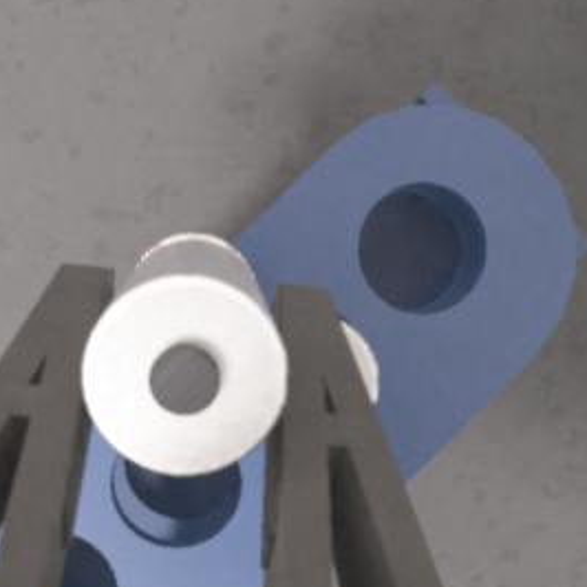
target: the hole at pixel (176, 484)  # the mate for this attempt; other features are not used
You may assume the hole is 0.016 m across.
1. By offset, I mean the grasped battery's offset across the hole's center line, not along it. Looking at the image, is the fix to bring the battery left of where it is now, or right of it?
The fix is to bring it left.

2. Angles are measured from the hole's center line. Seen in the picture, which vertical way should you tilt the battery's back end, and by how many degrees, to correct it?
Up, 5.6°

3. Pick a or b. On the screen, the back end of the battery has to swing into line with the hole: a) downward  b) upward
b

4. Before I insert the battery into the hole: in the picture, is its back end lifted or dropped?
Dropped

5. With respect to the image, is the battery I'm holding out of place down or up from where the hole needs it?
up

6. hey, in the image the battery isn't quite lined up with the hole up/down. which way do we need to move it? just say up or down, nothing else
down
